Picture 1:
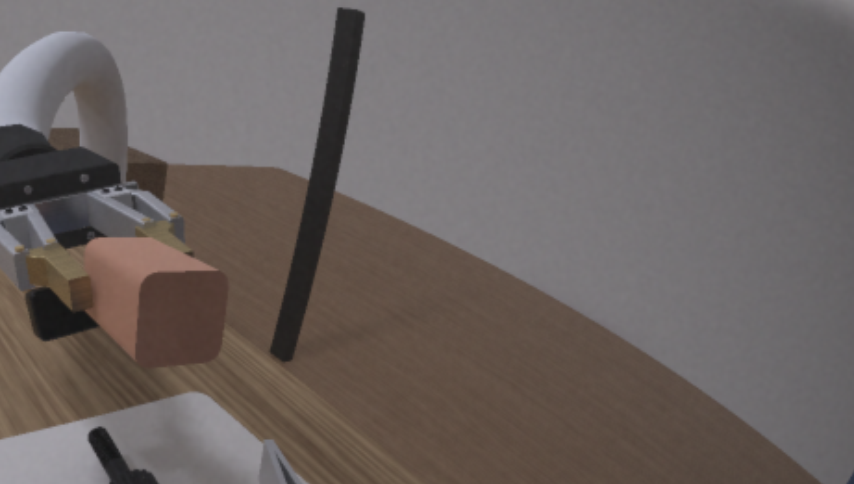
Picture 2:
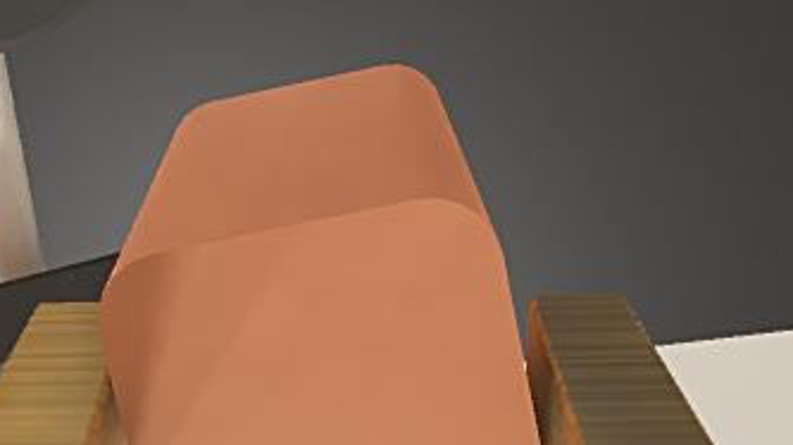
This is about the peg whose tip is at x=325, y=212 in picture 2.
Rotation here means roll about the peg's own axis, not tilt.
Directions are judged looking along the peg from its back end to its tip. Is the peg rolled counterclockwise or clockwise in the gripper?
Counterclockwise

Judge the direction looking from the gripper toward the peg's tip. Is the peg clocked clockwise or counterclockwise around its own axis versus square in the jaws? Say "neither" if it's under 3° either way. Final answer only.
Counterclockwise

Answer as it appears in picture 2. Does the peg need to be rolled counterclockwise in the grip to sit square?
No

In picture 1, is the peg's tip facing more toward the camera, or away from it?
Toward

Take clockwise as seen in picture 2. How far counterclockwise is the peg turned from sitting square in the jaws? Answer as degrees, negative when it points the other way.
11
